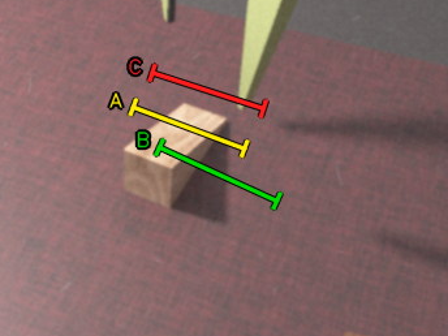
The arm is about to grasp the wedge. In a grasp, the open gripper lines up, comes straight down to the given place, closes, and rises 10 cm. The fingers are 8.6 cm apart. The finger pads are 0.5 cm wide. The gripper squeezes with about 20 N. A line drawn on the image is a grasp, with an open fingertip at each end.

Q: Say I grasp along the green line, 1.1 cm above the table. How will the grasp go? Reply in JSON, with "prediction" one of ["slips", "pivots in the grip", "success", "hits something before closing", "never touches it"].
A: {"prediction": "hits something before closing"}
